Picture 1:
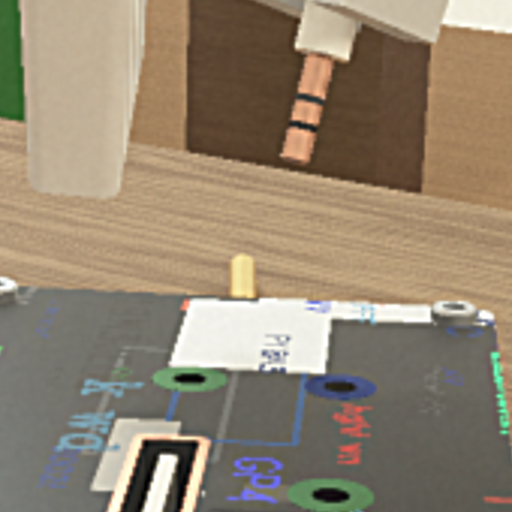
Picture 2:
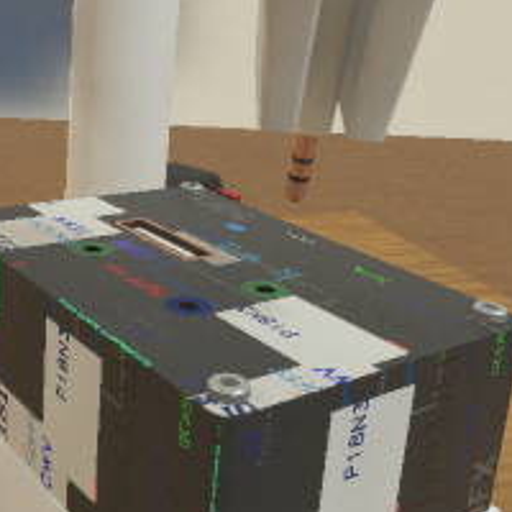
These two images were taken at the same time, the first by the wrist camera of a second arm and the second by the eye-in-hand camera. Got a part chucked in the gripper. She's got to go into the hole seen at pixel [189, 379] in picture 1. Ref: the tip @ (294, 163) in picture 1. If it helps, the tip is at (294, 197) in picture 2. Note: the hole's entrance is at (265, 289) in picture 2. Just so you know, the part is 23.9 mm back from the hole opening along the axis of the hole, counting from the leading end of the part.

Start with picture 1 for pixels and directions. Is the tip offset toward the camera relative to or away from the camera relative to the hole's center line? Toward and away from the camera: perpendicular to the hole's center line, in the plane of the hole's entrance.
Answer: Away

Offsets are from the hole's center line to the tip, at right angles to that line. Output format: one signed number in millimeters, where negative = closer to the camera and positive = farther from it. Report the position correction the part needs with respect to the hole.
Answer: -15

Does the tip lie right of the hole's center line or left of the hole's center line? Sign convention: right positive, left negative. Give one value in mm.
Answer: +12

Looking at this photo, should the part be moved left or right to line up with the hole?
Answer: It should be moved left.

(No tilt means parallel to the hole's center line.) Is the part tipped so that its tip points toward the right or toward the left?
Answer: Its tip points toward the left.

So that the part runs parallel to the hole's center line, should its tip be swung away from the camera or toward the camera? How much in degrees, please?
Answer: Away, 16°
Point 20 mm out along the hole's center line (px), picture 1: (193, 222)
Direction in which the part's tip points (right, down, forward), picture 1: [-0.24, 0.97, 0.07]
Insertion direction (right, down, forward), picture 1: [-0.01, 0.94, 0.34]
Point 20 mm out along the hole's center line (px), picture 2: (275, 189)
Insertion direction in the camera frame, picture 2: [-0.06, 0.96, 0.26]
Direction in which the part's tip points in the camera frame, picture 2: [-0.07, 0.81, 0.58]
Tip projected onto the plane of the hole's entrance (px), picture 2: (279, 332)
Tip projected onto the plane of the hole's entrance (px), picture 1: (287, 341)

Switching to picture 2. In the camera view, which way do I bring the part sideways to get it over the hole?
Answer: To the left

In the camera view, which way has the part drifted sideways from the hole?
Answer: To the right

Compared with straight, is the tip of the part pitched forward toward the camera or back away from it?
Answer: The tip is pitched back away from the camera.

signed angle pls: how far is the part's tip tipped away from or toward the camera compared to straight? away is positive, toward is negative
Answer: +20°
